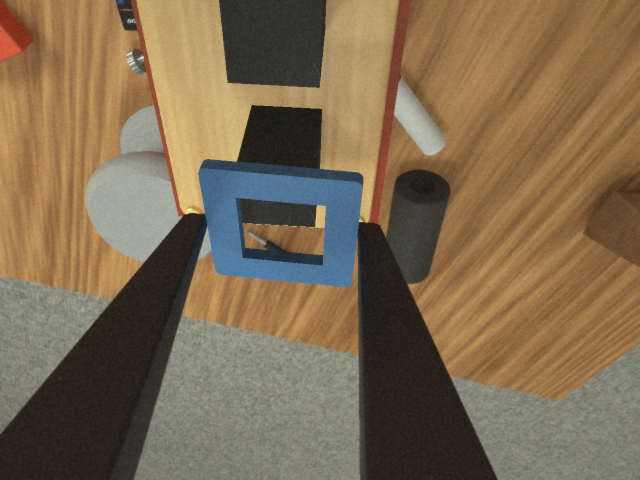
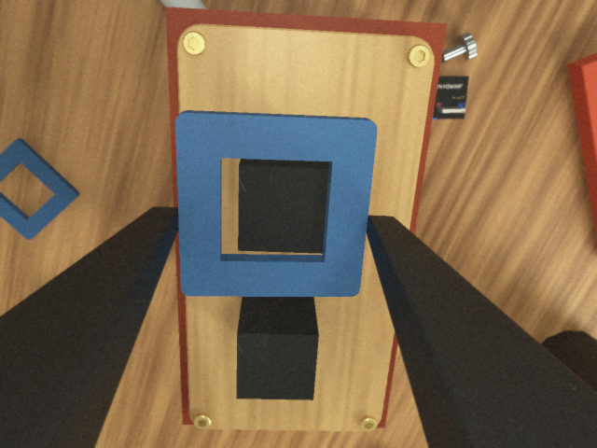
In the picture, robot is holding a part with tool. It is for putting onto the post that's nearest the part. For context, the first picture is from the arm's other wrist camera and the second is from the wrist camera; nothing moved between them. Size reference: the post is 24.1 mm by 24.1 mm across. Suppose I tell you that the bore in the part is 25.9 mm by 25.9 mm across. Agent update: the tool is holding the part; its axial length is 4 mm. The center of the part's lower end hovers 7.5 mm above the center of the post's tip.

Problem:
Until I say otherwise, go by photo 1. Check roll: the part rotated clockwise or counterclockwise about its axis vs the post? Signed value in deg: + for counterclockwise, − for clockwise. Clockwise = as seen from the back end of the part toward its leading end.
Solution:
0
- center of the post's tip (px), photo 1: (277, 197)
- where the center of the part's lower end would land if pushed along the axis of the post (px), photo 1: (286, 207)
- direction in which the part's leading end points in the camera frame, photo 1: [0.10, -0.72, 0.69]
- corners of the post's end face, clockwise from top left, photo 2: (238, 165), (332, 169), (325, 253), (237, 250)
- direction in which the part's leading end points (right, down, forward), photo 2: [-0.09, -0.36, 0.93]
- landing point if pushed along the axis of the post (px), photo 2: (274, 197)
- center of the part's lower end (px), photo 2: (274, 206)

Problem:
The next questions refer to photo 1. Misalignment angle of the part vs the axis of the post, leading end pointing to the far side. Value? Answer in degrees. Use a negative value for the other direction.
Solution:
-1

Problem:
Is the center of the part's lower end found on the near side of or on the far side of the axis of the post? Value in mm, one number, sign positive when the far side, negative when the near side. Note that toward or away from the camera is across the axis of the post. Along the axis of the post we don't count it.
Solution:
3.4

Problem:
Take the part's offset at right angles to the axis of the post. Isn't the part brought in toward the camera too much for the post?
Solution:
No
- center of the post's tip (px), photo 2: (283, 211)
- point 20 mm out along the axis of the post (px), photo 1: (270, 243)
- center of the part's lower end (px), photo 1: (283, 223)

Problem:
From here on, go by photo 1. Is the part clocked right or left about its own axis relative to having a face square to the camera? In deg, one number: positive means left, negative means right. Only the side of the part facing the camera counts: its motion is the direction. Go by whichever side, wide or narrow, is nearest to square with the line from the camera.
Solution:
10
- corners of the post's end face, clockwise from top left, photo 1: (236, 164), (317, 169), (315, 227), (242, 223)

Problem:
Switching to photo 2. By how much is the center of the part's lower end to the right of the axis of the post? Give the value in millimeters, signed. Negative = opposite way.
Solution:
-2.5

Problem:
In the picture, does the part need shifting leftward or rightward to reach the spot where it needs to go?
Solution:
It needs shifting rightward.
